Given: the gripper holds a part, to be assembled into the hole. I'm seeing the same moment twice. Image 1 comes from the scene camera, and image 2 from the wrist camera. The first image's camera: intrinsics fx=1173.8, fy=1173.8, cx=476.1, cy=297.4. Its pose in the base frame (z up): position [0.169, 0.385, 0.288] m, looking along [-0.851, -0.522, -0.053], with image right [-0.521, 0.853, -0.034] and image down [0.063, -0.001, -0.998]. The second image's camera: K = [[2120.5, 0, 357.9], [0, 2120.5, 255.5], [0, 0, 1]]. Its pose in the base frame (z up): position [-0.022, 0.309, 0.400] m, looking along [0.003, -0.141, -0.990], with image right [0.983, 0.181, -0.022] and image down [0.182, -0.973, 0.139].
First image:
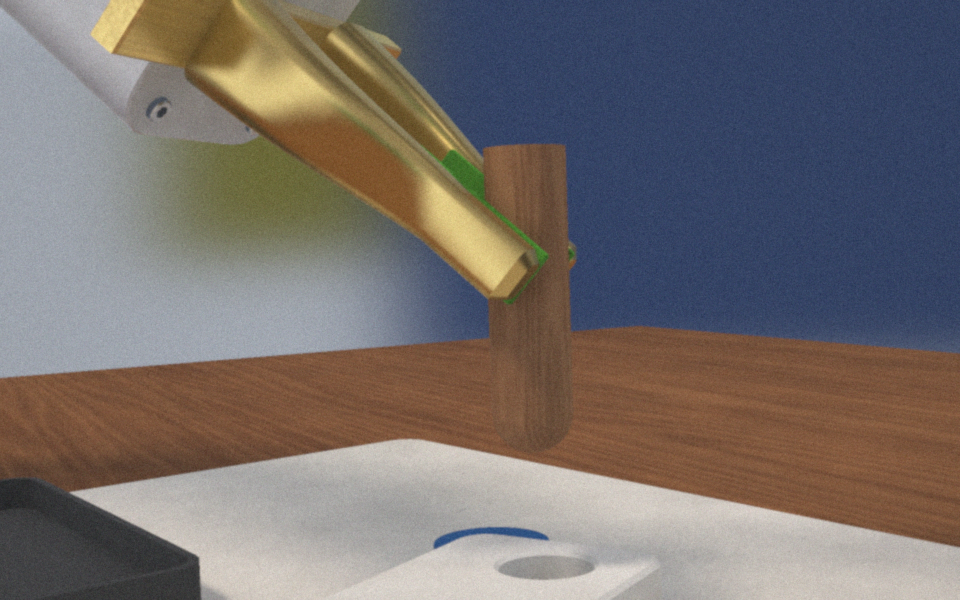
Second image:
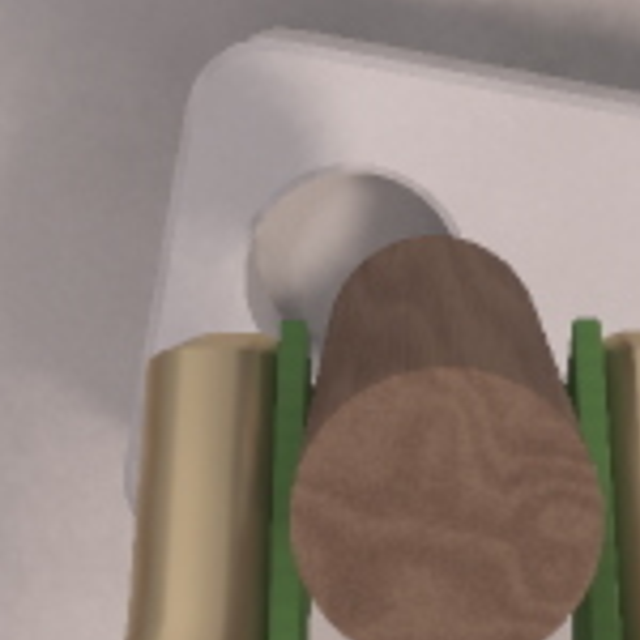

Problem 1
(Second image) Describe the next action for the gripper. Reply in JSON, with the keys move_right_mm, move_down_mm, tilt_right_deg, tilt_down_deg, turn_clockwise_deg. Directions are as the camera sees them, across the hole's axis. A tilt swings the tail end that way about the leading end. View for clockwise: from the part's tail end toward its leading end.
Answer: {"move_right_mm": -6.3, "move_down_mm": 0.4, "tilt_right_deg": 0, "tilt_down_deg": 0, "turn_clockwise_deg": 0}

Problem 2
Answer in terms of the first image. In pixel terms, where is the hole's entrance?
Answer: (546, 564)

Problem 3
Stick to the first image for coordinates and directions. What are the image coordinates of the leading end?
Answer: (533, 451)

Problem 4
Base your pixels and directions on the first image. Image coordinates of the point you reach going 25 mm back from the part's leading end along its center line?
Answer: (529, 313)

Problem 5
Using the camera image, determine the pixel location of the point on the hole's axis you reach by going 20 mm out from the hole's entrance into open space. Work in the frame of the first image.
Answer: (542, 458)

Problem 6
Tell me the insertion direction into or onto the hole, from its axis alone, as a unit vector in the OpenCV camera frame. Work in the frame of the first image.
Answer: [0.03, 1.00, 0.05]

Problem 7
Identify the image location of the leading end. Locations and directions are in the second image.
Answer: (432, 322)

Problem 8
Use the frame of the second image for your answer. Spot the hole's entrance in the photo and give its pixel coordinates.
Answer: (352, 281)

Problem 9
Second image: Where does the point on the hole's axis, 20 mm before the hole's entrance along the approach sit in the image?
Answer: (345, 322)

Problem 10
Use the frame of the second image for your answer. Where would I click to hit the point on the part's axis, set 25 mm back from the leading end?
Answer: (437, 393)

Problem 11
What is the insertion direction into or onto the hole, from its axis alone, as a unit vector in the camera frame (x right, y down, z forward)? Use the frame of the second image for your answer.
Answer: [0.02, -0.14, 0.99]

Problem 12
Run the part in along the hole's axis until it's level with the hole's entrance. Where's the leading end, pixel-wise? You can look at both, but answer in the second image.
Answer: (428, 276)

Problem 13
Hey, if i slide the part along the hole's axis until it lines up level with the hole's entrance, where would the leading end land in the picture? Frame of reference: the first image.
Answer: (537, 574)
